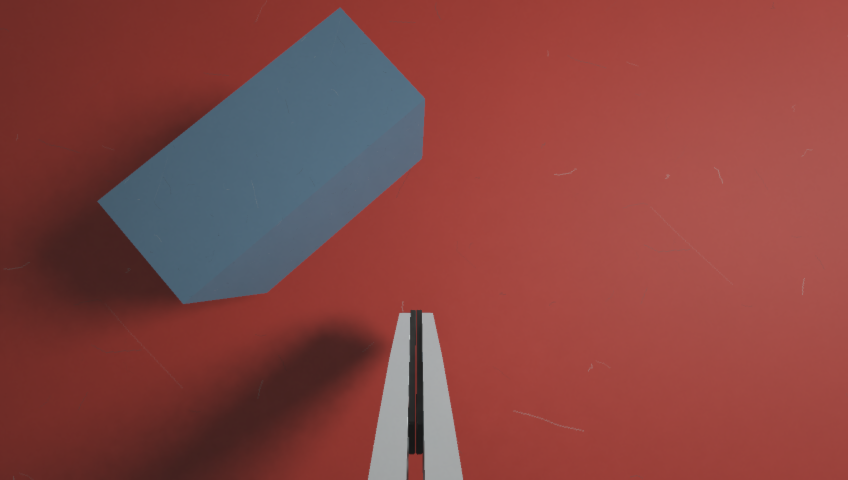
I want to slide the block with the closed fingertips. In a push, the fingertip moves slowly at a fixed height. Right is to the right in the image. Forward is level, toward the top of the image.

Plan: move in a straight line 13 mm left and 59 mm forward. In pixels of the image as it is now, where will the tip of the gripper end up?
(376, 142)

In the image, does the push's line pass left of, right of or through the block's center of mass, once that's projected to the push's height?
Right of it

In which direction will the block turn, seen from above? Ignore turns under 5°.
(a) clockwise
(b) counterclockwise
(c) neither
b

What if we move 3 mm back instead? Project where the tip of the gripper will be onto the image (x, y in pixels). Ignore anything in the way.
(416, 337)

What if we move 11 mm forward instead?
(416, 290)

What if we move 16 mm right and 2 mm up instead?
(467, 327)
